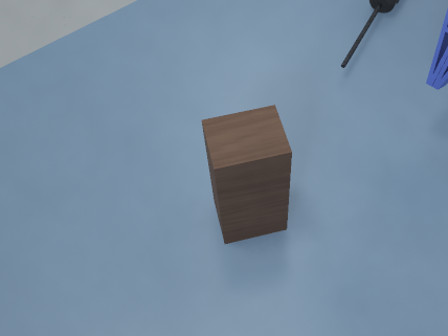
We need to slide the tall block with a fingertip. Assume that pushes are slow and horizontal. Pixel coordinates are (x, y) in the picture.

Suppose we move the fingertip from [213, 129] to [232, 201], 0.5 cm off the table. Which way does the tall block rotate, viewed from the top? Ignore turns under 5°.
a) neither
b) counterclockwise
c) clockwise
b
